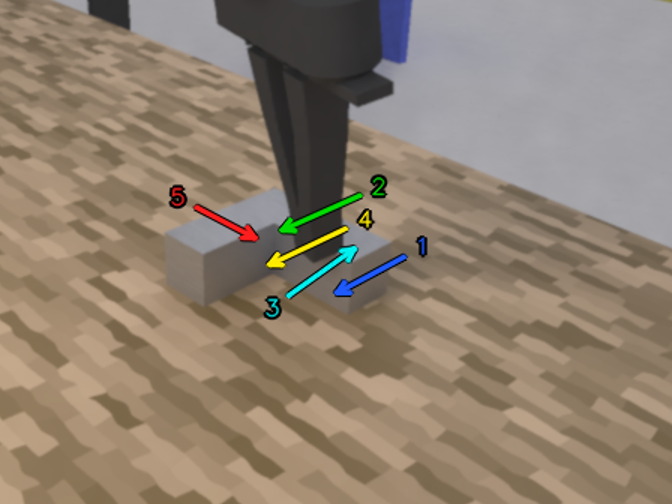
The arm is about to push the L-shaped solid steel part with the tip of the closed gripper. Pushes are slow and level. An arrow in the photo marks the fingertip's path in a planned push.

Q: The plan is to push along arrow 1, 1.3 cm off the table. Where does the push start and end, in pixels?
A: From (404, 256) to (336, 292)

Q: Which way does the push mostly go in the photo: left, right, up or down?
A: left

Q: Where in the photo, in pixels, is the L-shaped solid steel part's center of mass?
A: (277, 249)

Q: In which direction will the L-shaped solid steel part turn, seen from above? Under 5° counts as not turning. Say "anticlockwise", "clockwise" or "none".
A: clockwise
